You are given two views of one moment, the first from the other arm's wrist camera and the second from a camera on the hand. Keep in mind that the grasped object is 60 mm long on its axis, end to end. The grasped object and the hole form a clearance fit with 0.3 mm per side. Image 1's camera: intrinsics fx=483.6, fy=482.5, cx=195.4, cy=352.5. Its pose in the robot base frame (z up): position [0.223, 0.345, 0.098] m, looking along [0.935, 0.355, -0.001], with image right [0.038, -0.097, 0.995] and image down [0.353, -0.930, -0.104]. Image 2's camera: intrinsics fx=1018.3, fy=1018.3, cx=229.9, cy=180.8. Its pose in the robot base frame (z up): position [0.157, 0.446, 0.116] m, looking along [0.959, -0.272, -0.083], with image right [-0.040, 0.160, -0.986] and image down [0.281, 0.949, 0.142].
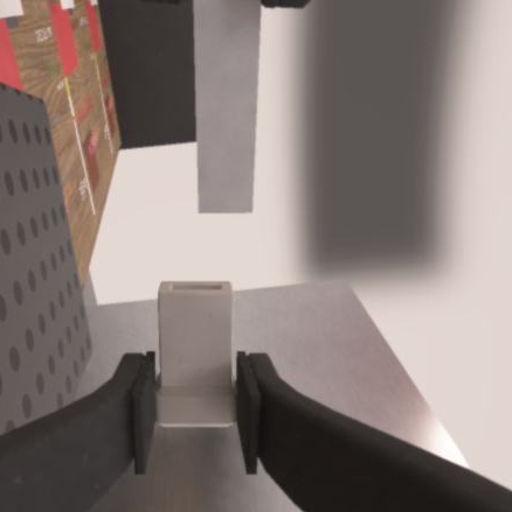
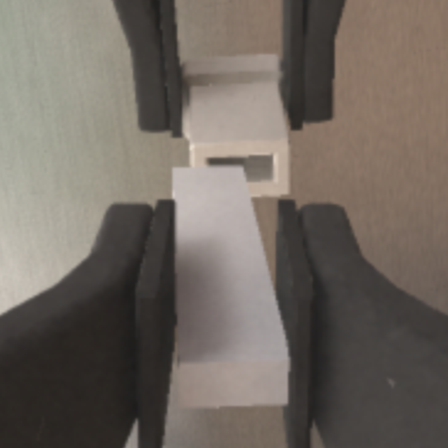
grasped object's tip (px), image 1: [225, 209]
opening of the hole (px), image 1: [195, 286]
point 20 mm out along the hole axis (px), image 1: [195, 193]
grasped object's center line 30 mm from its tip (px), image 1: [227, 23]
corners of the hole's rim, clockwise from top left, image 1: [172, 283], [219, 283], [220, 289], [171, 289]
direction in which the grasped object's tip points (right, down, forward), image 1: [0.03, 0.82, 0.57]
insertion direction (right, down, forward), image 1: [0.00, 0.92, 0.38]
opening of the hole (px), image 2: [241, 170]
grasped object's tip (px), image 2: [207, 181]
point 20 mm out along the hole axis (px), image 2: [249, 236]
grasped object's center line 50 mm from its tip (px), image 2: [228, 334]
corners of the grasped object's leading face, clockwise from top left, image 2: [172, 167], [242, 165], [242, 195], [172, 197]
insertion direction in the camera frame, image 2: [-0.05, -0.51, 0.86]
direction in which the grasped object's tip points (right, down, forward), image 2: [-0.06, -0.31, 0.95]
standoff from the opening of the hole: 17.7 mm
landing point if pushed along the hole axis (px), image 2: [204, 126]
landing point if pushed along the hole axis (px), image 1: [223, 297]
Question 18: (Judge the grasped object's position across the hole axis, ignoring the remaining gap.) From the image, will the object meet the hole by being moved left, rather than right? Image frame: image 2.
No
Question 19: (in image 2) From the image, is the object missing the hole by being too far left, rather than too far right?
Yes
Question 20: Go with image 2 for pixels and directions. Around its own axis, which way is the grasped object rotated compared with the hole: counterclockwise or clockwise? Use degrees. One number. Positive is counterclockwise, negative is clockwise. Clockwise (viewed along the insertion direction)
-3
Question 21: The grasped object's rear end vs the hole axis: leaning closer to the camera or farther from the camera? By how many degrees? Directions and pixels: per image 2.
closer, 12 degrees
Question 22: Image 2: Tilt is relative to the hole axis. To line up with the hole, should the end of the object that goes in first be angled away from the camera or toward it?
toward
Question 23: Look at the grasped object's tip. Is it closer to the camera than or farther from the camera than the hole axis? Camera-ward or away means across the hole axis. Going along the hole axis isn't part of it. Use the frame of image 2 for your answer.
closer
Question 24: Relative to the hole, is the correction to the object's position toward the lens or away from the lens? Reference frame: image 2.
Away from the lens
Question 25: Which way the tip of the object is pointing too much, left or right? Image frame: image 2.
It points too much to the left.
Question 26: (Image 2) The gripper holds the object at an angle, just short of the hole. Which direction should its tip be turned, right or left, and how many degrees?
Right, 2 degrees
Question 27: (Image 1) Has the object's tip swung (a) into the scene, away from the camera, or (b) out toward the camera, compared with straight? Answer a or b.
a
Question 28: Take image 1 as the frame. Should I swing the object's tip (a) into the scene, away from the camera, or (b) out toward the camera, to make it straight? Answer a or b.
b
